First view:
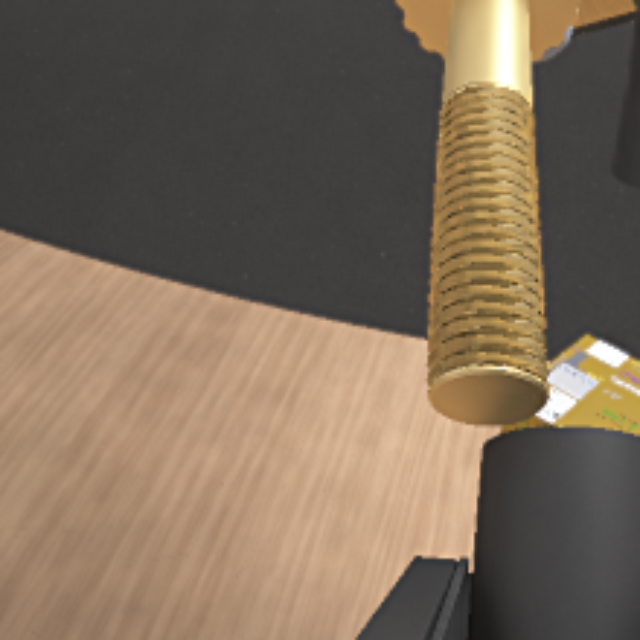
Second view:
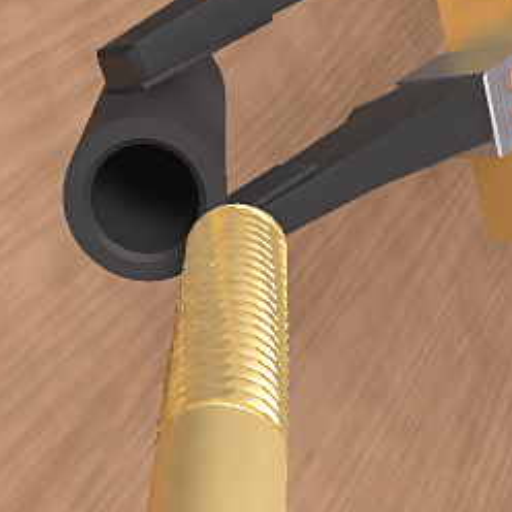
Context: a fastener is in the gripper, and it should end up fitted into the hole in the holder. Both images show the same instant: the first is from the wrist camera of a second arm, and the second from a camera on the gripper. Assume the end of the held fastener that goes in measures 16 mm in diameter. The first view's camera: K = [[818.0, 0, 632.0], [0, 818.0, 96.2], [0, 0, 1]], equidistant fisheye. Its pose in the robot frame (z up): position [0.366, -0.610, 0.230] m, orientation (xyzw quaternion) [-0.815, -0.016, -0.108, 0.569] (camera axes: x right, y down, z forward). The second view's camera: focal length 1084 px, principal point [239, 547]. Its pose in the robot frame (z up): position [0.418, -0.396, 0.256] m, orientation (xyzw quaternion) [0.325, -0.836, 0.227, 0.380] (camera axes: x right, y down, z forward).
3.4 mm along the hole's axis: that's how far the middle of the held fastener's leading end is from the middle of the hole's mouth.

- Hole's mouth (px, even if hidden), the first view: [575, 457]
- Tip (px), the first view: [488, 401]
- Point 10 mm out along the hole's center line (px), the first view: [577, 391]
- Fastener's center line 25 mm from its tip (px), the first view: [486, 247]
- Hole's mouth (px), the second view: [144, 202]
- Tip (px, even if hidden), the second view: [236, 250]
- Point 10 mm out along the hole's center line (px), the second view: [140, 222]
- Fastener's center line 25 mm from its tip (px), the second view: [230, 334]
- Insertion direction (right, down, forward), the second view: [-0.01, -0.56, 0.83]
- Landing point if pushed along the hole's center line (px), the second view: [236, 243]
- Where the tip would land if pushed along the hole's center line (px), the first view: [486, 426]

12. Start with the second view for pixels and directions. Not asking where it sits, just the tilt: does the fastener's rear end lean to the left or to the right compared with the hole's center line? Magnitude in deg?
Left, 2 degrees

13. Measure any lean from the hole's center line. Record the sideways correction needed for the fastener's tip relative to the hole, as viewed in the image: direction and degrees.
Left, 2°

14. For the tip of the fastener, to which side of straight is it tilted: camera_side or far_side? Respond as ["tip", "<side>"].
["tip", "camera_side"]

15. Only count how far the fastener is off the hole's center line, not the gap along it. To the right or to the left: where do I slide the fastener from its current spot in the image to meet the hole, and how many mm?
To the left, 15 mm

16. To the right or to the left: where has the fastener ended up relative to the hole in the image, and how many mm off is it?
To the right, 15 mm

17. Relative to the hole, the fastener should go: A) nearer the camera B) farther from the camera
A

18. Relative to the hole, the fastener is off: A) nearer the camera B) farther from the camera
B

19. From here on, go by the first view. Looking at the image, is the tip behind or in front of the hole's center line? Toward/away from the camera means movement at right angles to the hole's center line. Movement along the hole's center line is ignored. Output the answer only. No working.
In front
